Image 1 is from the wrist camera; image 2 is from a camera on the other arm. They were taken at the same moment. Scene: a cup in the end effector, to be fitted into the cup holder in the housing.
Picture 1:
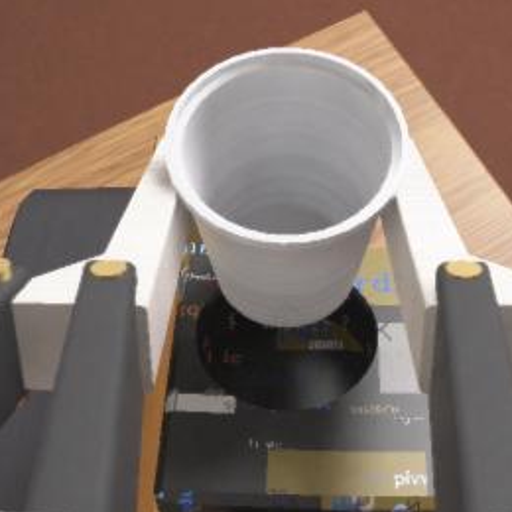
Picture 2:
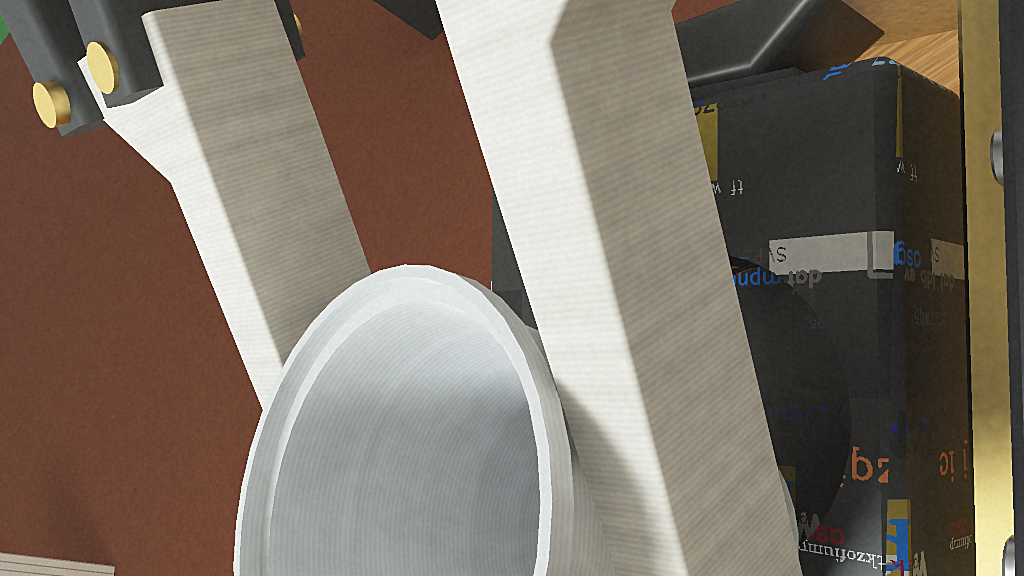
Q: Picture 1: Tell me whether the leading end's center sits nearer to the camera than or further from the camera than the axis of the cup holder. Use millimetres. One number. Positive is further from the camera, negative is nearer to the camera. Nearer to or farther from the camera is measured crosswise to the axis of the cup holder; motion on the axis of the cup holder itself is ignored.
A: 13.0
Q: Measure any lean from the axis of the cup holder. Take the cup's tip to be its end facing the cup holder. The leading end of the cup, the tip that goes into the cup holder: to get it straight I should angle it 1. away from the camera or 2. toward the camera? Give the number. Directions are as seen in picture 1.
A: 2
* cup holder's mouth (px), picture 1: [286, 332]
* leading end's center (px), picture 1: [286, 263]
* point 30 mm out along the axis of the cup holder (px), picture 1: [287, 226]
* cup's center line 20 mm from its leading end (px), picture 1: [286, 207]
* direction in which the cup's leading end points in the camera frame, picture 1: [-0.01, 0.58, 0.81]
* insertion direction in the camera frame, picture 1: [-0.01, 0.71, 0.71]
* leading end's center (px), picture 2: [679, 537]
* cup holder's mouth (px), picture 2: [700, 410]
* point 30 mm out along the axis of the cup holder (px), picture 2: [499, 423]
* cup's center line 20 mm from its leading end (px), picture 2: [547, 528]
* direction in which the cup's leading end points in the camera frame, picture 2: [0.71, 0.23, 0.66]
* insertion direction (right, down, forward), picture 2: [0.72, 0.06, 0.69]
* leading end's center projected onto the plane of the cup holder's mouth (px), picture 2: [704, 532]
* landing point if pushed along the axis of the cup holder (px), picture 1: [286, 278]
